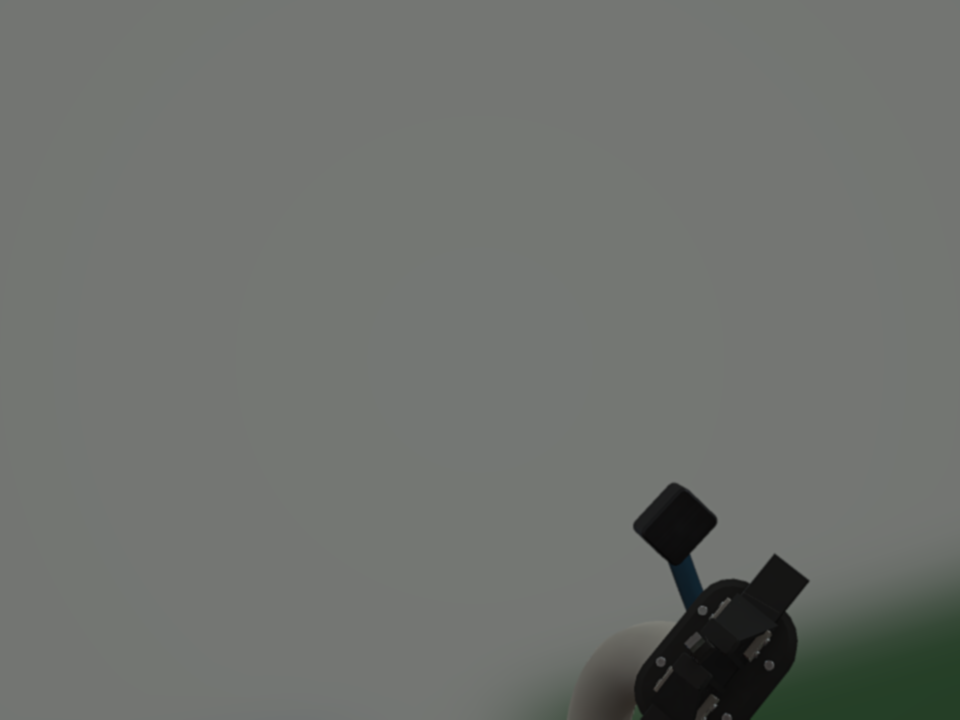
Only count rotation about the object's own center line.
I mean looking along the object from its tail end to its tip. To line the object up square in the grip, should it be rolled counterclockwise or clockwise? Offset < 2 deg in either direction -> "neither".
clockwise

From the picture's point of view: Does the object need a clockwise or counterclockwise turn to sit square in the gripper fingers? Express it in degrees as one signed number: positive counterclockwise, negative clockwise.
8
